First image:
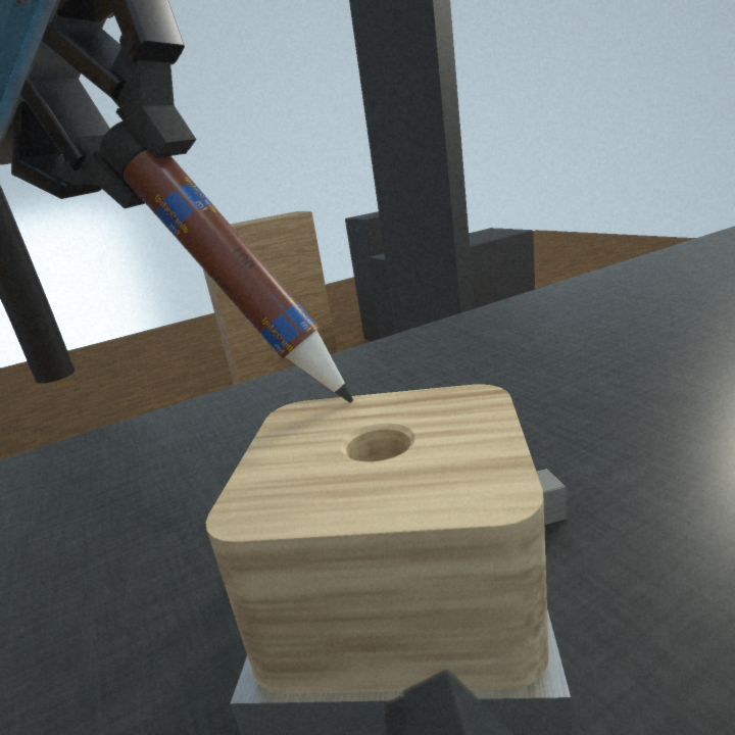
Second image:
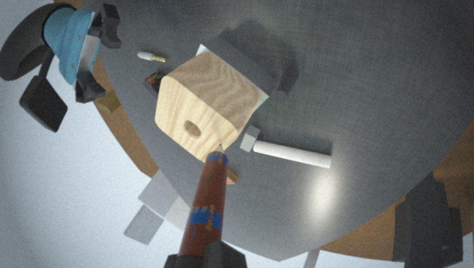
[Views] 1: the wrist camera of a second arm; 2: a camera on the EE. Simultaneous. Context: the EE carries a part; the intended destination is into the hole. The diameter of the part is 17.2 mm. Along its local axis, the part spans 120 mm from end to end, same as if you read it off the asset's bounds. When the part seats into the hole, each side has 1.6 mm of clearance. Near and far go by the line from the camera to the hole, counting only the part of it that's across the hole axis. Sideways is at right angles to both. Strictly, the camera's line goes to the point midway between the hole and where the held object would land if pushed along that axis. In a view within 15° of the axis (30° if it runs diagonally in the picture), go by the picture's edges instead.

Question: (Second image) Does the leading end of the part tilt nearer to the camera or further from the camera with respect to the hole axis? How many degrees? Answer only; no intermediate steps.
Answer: 33 degrees further

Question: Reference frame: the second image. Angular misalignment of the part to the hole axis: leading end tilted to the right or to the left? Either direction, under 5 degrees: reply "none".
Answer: left

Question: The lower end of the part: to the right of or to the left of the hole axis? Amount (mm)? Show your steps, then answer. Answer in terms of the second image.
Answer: Leading end at x=220, y=144, hole at x=191, y=129
Gap along the axis ≈ 0.6 mm
Pushed straight in, it lands at x=220, y=143
Its miss has a component of 32.3 px to the right
Scale that way ≈ 1.1 px/mm
Offset = 32.3 / 1.1 = 29.4 mm
Final answer: 29.4 mm right

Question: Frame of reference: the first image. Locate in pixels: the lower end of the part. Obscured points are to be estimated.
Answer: x=351, y=401

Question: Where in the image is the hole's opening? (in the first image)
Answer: x=377, y=441

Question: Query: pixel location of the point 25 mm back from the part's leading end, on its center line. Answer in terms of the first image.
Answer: x=306, y=349

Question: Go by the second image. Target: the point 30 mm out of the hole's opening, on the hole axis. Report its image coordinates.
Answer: x=171, y=152

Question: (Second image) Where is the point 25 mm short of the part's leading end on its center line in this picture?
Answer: x=217, y=159

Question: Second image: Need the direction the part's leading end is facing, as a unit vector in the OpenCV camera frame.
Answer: [0.00, -0.39, 0.92]

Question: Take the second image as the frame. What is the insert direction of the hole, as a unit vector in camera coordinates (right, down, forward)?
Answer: [0.42, -0.67, 0.62]

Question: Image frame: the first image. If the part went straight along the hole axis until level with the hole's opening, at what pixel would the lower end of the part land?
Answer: x=352, y=403

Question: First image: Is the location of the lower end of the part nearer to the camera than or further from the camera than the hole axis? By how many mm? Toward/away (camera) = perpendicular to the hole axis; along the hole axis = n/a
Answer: 31.2 mm further
